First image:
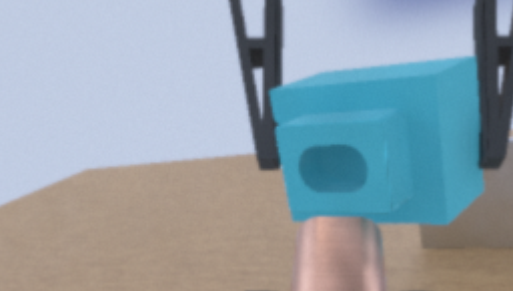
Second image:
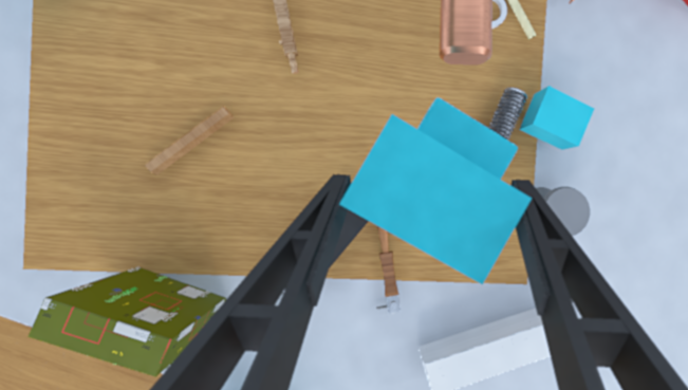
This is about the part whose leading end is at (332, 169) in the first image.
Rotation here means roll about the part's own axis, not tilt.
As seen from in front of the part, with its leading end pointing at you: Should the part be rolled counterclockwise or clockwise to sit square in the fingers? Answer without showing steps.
Clockwise

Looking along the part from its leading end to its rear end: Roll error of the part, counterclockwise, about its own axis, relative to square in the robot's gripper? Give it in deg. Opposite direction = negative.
9

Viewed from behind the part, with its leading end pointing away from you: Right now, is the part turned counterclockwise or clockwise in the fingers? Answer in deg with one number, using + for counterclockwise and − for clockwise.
-9

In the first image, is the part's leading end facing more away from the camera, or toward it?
Toward
